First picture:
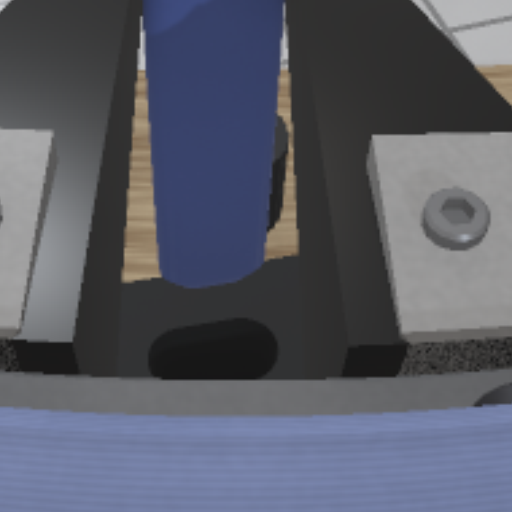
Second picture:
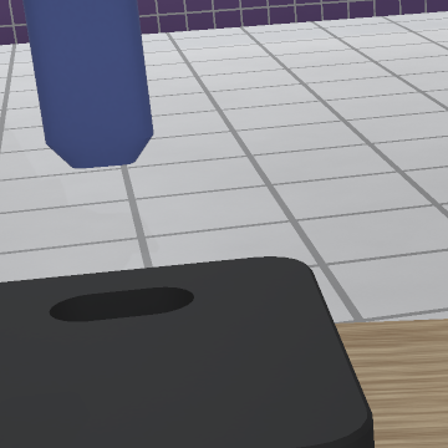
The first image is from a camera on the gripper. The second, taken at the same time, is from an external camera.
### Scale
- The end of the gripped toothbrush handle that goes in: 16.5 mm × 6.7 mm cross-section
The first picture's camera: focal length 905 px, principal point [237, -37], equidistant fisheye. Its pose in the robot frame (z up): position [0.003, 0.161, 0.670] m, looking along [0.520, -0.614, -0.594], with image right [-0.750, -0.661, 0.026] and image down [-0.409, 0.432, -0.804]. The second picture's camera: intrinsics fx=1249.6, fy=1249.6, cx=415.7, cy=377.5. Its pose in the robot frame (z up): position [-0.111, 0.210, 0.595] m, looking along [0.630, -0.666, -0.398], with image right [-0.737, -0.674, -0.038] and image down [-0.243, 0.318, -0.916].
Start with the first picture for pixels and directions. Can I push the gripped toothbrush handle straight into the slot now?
Yes. It's lined up and straight, so push it straight in.
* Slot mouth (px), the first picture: [213, 354]
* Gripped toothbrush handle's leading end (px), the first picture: [211, 275]
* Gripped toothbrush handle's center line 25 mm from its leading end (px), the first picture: [212, 174]
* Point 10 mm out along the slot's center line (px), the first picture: [213, 326]
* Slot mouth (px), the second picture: [122, 303]
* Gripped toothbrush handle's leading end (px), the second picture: [103, 163]
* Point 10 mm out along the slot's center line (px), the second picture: [114, 244]
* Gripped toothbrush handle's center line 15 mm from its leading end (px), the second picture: [89, 66]
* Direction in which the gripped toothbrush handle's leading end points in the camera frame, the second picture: [0.04, 0.92, 0.40]
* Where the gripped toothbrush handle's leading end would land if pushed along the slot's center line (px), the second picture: [122, 299]
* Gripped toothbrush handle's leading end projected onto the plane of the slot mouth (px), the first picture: [211, 344]
